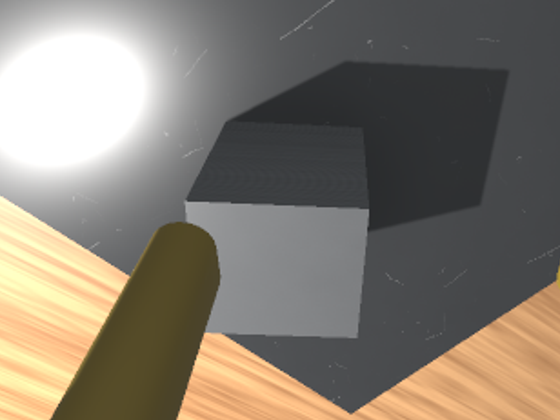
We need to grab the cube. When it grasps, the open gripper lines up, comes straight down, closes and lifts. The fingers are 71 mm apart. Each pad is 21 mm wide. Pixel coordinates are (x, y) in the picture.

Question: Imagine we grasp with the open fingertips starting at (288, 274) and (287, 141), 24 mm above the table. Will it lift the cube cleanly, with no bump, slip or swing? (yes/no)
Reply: yes
